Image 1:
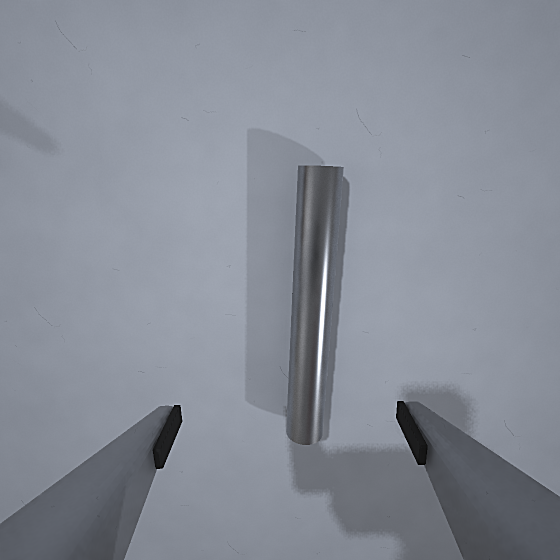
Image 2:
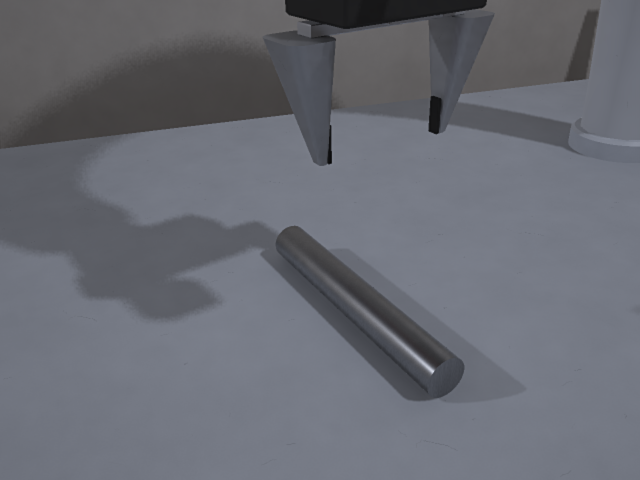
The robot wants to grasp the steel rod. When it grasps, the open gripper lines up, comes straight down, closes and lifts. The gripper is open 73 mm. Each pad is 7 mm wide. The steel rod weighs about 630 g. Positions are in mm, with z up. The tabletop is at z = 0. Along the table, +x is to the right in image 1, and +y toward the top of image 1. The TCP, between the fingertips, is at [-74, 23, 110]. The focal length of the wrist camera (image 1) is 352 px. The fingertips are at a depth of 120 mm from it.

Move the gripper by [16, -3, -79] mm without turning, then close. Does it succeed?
No
